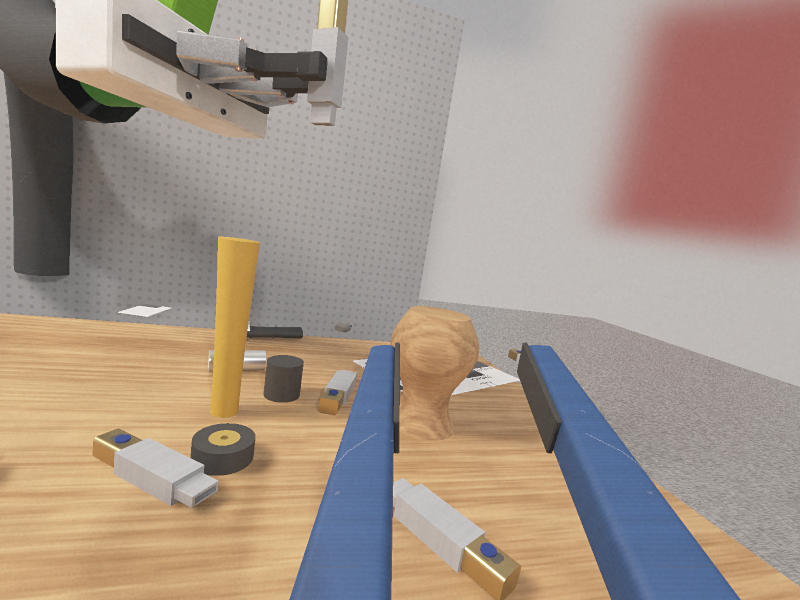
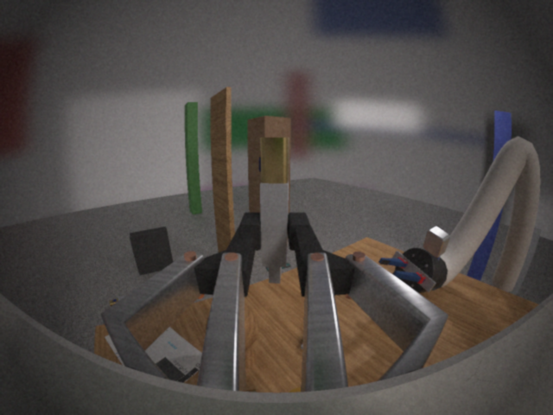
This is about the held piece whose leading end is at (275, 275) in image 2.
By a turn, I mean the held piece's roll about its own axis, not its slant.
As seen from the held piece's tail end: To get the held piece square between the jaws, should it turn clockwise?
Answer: no
